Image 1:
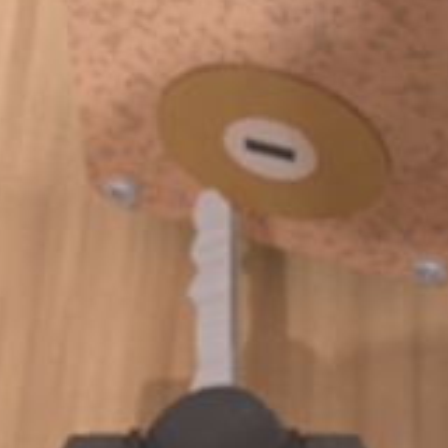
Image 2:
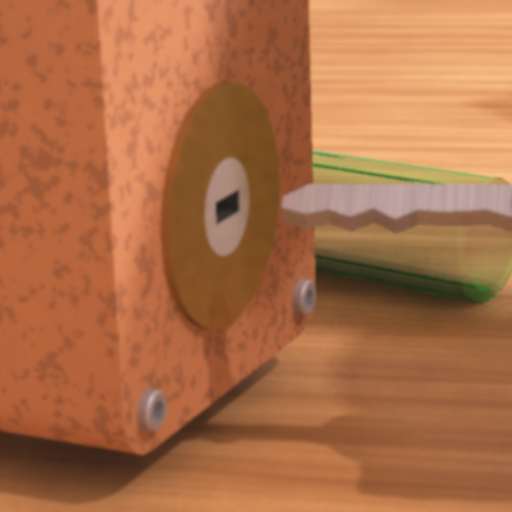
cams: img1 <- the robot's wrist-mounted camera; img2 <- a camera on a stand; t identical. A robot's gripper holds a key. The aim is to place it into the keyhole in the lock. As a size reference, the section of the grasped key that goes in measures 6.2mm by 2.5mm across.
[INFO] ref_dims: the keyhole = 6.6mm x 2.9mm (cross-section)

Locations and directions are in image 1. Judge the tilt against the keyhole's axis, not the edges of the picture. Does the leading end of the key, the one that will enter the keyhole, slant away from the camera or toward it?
away
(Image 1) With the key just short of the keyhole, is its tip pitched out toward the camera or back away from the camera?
Back away from the camera
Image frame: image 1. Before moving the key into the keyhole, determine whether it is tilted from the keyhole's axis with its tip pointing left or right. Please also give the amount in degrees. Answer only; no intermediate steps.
16 degrees left
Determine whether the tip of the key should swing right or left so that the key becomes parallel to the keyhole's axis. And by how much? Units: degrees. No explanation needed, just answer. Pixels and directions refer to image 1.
16 degrees right
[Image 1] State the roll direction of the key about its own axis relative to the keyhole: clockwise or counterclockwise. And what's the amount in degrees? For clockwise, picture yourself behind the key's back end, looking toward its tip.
29 degrees counterclockwise
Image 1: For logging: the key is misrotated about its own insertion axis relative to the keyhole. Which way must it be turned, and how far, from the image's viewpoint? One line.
clockwise 29 degrees
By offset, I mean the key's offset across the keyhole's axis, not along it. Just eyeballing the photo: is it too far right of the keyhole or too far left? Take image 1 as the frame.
It's too far left.
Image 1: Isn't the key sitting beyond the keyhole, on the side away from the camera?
No
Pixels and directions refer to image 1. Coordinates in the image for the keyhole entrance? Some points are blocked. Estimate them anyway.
(270, 149)
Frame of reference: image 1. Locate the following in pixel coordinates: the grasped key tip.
(212, 196)
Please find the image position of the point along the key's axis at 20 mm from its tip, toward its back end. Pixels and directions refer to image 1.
(212, 338)
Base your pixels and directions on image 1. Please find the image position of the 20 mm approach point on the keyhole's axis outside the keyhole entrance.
(225, 281)
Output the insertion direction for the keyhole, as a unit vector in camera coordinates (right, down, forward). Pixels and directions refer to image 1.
[0.29, -0.87, 0.39]
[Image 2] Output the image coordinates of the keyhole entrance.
(227, 206)
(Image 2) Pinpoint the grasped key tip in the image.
(283, 209)
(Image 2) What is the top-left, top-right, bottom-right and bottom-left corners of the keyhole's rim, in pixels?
(215, 202), (238, 189), (239, 211), (215, 225)
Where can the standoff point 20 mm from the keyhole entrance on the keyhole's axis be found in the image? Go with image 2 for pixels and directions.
(377, 221)
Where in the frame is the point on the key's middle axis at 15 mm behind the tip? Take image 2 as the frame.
(409, 210)
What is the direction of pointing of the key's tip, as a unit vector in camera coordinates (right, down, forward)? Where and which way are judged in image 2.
[-0.98, -0.02, 0.18]
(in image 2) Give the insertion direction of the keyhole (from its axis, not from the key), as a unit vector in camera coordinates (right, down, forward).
[-0.89, -0.12, 0.43]
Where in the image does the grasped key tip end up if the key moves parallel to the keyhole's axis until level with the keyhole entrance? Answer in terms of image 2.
(209, 202)
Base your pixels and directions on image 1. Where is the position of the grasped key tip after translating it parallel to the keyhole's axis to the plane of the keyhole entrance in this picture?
(234, 132)
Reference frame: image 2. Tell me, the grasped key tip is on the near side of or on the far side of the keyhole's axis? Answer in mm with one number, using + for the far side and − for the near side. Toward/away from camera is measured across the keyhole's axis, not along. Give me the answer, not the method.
-5.1
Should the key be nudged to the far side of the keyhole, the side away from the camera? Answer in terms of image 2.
Yes
